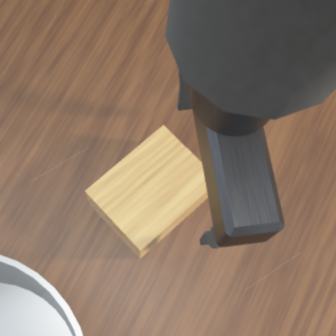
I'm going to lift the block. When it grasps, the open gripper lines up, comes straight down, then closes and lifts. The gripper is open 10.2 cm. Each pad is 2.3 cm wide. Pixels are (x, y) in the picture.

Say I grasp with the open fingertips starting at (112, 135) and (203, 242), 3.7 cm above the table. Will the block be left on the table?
Yes.
